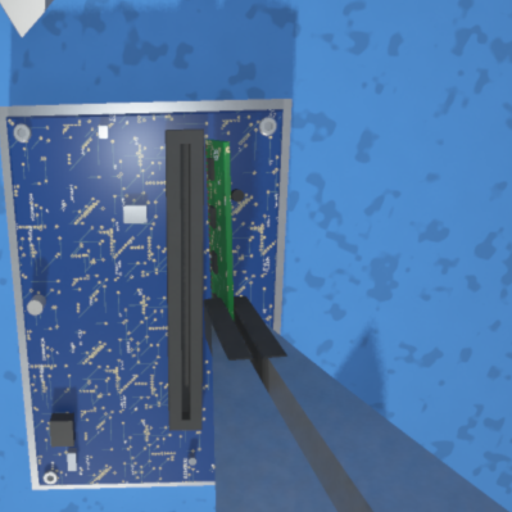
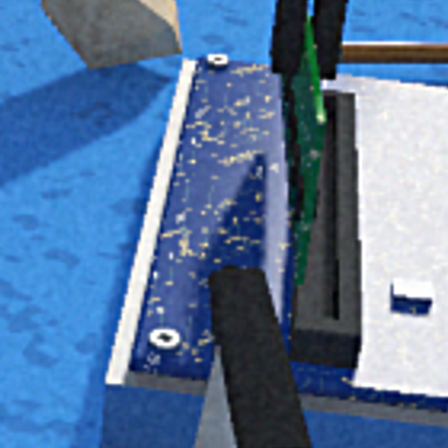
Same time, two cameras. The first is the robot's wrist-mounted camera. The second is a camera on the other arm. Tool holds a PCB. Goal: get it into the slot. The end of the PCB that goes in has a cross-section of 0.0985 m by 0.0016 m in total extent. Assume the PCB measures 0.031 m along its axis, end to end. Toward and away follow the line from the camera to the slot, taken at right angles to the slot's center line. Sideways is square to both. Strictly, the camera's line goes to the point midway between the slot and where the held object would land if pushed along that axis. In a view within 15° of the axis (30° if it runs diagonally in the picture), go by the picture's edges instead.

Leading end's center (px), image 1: [213, 289]
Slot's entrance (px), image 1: [185, 292]
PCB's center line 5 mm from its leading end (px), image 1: [215, 294]
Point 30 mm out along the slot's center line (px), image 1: [195, 321]
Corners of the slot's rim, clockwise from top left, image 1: [180, 147], [190, 146], [190, 417], [181, 418]
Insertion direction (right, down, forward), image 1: [0.00, -0.25, 0.97]
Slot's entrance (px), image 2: [330, 191]
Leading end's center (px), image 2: [289, 170]
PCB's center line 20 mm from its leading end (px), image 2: [301, 78]
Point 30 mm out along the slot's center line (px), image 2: [351, 55]
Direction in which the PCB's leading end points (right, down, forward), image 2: [-0.07, 0.90, 0.42]
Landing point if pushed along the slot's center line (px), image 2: [287, 189]
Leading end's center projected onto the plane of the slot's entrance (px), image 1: [211, 285]
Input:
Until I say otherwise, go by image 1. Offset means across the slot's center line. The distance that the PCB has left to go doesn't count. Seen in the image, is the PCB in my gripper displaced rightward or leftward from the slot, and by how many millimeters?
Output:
Rightward, 9 mm
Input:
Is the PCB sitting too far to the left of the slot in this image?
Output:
No
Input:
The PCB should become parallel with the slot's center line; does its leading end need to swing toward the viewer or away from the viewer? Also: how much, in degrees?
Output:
2° away
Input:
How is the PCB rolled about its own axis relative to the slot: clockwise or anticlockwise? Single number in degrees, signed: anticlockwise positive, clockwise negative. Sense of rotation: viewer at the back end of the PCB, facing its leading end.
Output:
3
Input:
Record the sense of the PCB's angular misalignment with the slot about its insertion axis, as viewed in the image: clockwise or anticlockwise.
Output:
anticlockwise
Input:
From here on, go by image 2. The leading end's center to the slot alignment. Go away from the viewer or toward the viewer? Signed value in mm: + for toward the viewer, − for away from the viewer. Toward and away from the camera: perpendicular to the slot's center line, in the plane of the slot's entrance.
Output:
-3
